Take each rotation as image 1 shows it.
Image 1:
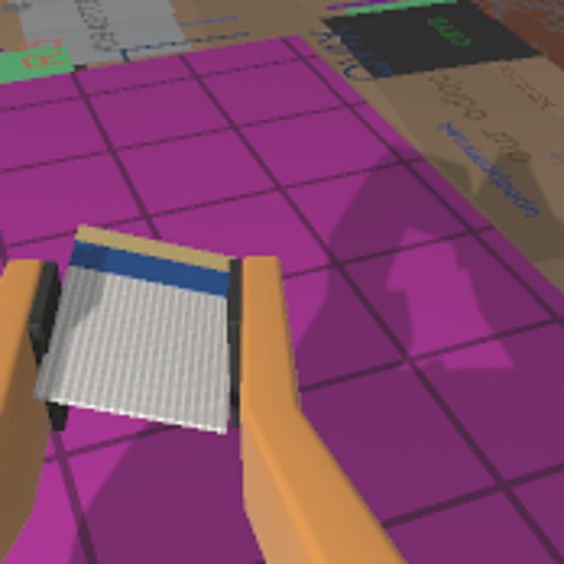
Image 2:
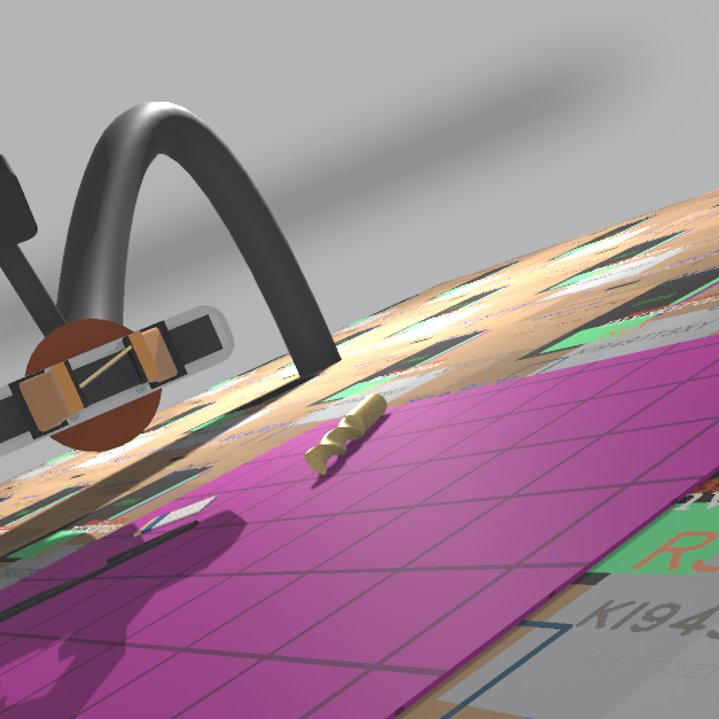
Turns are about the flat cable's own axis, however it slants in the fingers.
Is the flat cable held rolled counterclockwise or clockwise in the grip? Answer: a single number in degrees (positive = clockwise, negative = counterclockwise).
15.4
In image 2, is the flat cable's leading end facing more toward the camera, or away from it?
Toward
